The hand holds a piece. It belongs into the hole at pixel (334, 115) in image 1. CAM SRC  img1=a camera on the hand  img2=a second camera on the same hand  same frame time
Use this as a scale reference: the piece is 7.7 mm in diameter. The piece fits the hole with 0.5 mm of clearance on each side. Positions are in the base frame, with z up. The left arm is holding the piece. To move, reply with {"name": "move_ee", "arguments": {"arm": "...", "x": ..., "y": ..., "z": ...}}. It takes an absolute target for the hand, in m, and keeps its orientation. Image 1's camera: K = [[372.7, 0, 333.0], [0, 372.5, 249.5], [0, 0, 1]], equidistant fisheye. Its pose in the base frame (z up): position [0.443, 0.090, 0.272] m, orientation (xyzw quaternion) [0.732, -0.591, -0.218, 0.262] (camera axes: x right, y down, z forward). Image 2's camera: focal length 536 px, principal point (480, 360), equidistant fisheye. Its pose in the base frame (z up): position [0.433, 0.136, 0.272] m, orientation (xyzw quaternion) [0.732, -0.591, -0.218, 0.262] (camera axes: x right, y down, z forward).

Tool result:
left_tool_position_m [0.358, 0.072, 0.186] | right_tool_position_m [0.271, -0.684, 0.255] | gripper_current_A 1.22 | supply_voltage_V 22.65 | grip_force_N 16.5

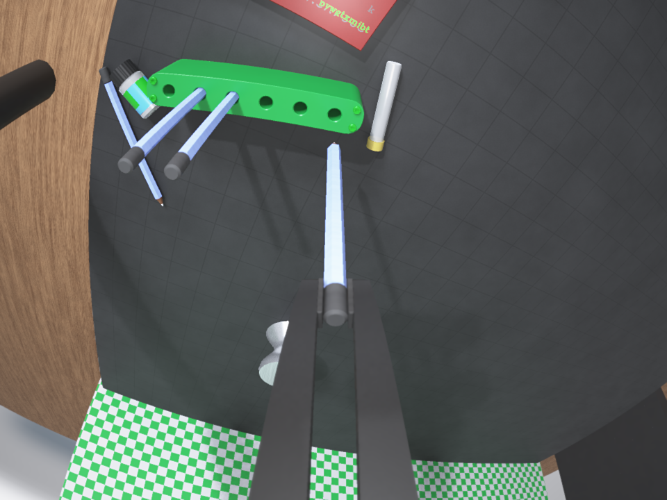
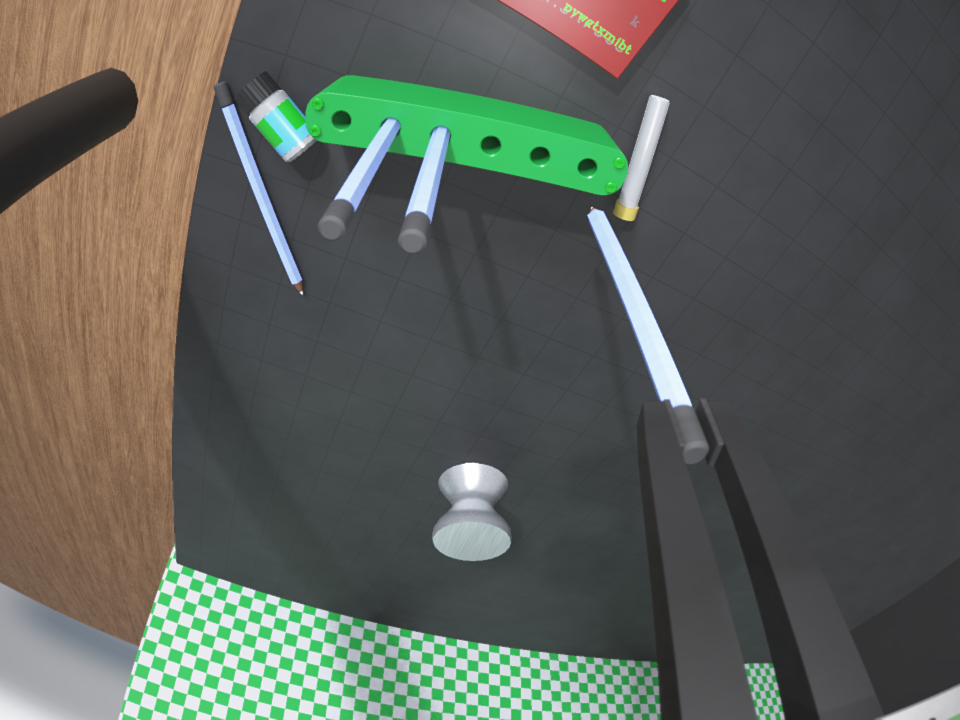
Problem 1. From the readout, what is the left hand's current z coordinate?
0.186 m
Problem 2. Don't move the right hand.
{"name": "move_ee", "arguments": {"arm": "right", "x": 0.271, "y": -0.684, "z": 0.255}}
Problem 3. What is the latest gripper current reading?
1.22 A
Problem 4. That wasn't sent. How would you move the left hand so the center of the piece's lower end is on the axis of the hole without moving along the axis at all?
{"name": "move_ee", "arguments": {"arm": "left", "x": 0.370, "y": 0.074, "z": 0.186}}
